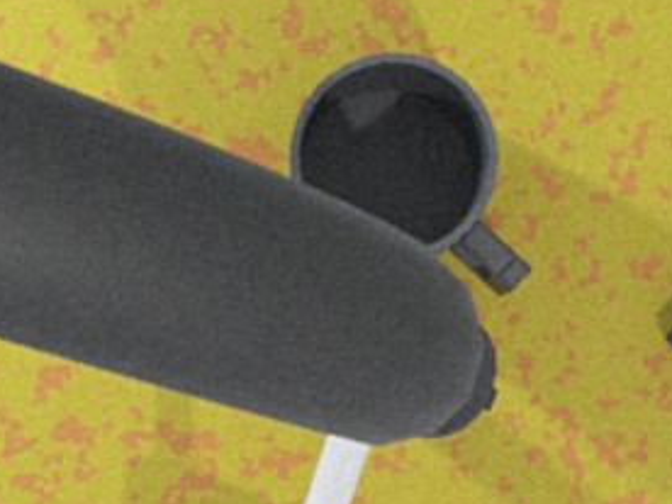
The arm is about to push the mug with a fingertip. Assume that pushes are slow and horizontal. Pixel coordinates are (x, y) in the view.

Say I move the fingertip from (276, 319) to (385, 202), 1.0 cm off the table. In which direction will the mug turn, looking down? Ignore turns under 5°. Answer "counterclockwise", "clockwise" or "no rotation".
no rotation
